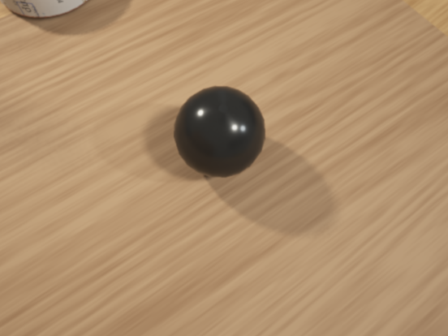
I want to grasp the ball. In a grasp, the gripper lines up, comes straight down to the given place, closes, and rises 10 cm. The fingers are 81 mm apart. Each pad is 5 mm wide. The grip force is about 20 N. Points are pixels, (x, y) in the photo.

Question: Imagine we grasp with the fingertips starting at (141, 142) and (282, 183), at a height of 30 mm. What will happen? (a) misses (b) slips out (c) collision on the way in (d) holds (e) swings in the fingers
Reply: b
